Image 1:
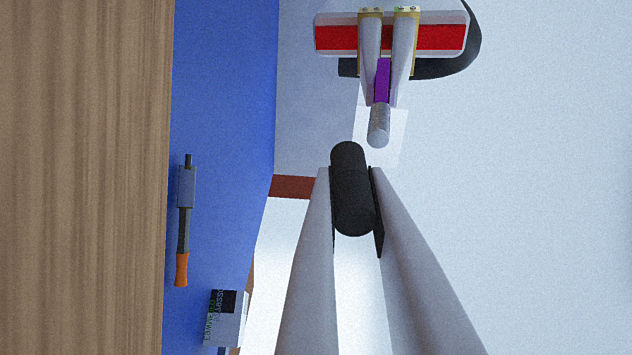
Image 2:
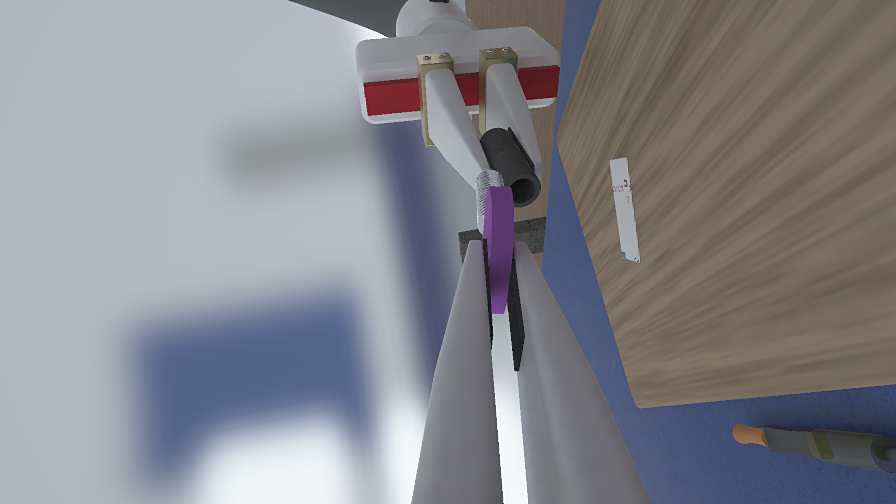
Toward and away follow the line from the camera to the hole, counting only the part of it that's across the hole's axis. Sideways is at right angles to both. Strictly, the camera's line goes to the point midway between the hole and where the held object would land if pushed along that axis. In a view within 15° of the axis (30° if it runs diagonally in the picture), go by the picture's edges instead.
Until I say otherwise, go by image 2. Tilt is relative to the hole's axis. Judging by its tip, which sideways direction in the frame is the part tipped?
Right

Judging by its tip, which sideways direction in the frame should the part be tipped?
Left

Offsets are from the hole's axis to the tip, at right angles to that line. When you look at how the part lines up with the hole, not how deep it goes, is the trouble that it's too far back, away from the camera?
No

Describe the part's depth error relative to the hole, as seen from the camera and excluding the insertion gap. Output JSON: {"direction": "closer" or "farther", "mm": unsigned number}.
{"direction": "closer", "mm": 12}

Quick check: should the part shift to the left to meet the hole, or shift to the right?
It should shift to the right.

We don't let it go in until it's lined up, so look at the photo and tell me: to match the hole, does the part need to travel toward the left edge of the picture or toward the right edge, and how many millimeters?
Toward the right edge, 9 mm
